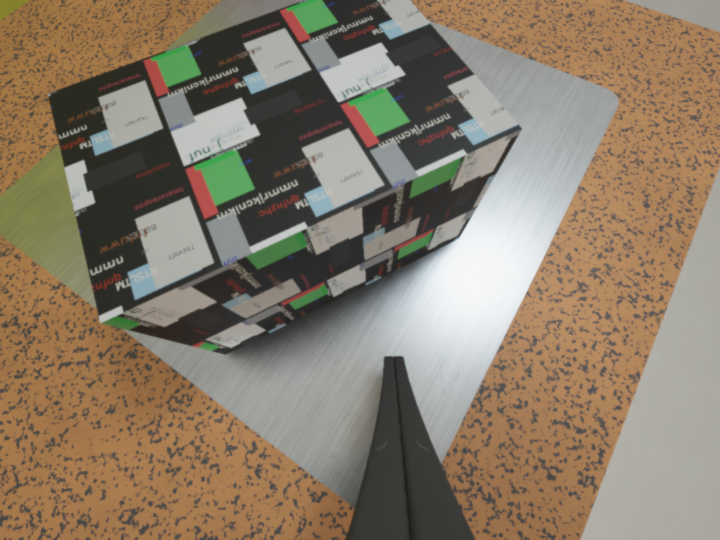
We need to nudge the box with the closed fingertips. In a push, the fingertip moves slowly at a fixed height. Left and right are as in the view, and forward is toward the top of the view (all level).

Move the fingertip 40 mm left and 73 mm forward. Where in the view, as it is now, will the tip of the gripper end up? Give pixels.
(313, 222)

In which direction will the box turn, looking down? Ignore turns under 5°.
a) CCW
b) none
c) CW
b
